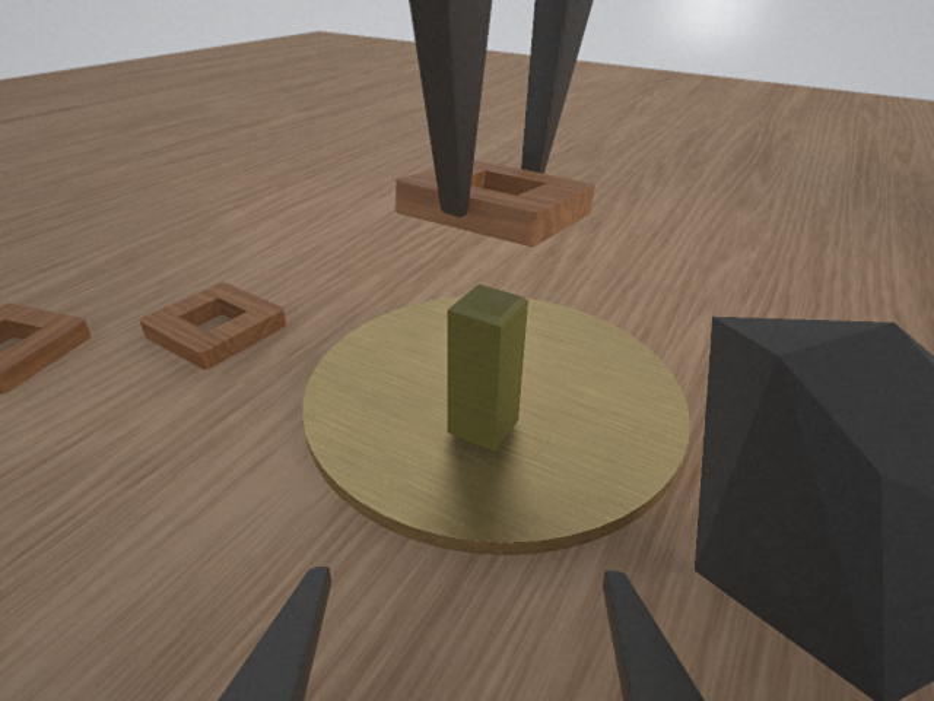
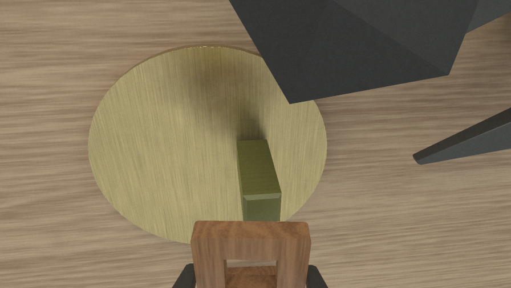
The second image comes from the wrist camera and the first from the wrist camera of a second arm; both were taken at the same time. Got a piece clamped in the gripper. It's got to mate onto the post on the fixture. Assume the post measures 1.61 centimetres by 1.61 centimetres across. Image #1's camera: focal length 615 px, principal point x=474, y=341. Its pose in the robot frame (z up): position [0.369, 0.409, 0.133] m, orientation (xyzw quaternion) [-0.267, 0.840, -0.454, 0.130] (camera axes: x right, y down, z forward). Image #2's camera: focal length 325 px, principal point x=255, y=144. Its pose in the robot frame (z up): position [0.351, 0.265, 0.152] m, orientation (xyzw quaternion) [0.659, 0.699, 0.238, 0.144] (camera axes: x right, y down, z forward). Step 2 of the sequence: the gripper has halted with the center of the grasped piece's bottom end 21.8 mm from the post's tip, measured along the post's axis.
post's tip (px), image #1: x=488, y=300
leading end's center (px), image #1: x=496, y=212
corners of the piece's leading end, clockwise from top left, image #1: x=391, y=212, x=469, y=186, x=592, y=213, x=534, y=248
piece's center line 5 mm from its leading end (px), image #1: x=498, y=193
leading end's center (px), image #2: x=251, y=258
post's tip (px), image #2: x=262, y=211
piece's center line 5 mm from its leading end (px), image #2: x=251, y=270
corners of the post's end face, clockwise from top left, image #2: x=246, y=200, x=278, y=198, x=277, y=221, x=247, y=223
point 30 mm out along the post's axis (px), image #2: x=273, y=272
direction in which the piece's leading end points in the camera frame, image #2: [0.01, -0.53, 0.85]
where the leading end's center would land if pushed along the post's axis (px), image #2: x=246, y=216
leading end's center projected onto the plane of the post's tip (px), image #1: x=493, y=287

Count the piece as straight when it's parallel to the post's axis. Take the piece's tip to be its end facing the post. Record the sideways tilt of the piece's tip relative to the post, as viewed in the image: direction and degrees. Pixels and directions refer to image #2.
Right, 7.1°

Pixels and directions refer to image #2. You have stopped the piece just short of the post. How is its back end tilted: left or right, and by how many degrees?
Left, 7.1°

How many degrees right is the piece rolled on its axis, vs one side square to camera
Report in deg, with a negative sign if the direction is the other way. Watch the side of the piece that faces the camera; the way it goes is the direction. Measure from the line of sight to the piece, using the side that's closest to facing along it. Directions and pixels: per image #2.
-1.2

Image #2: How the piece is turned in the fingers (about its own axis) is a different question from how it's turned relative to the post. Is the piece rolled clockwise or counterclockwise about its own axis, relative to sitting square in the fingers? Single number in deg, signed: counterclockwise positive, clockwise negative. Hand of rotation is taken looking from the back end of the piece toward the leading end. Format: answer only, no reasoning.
0.0

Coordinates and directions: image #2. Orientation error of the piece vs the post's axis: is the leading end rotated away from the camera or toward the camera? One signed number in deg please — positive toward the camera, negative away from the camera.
-0.8

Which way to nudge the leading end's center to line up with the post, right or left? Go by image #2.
right

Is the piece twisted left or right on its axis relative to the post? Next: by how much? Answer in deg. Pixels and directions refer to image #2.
0.0°

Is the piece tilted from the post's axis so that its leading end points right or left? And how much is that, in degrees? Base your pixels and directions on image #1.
left, 3.2°

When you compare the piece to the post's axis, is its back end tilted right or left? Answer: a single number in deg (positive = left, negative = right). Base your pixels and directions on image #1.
-3.2
